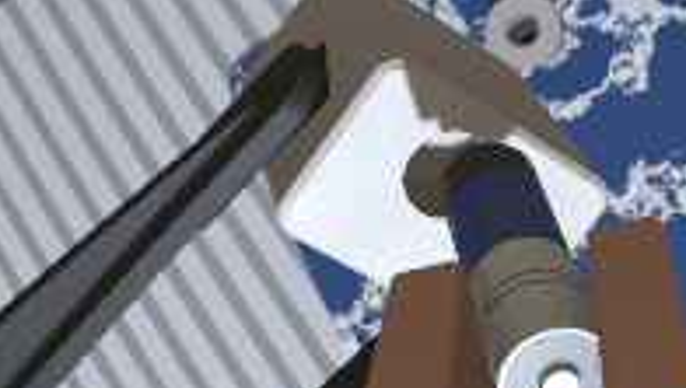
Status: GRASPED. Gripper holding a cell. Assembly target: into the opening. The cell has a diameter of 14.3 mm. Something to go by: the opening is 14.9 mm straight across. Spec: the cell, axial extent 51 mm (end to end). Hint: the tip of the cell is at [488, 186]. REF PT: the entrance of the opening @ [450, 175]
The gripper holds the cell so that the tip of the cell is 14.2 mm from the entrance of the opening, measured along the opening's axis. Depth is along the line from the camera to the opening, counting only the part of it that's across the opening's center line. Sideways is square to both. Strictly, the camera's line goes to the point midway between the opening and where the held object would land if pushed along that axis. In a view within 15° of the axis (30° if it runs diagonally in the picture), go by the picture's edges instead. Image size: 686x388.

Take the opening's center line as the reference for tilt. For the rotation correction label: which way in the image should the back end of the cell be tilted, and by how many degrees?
Right, 6°

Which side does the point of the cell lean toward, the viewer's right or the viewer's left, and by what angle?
The viewer's right, 6°

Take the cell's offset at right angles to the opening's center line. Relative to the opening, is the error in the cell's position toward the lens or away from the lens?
Toward the lens

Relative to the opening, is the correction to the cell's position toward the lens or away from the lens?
Away from the lens
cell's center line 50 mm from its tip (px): [558, 381]
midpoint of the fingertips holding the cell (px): [543, 321]
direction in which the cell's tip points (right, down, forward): [-0.21, -0.53, 0.82]
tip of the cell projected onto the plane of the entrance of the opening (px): [463, 145]
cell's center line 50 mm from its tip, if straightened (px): [602, 371]
